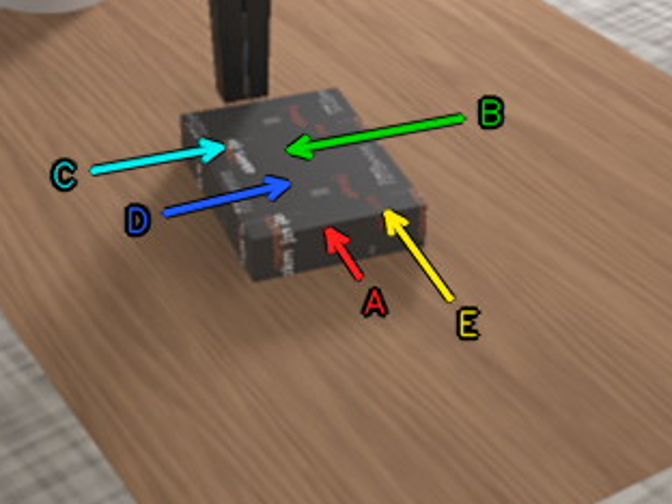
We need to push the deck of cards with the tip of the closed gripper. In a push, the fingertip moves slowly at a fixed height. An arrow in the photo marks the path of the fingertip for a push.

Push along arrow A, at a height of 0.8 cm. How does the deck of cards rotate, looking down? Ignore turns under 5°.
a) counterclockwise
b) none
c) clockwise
b

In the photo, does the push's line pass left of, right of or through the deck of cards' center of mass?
Through it

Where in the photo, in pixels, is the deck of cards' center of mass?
(297, 178)

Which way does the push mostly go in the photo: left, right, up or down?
up

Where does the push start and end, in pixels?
From (359, 276) to (329, 231)
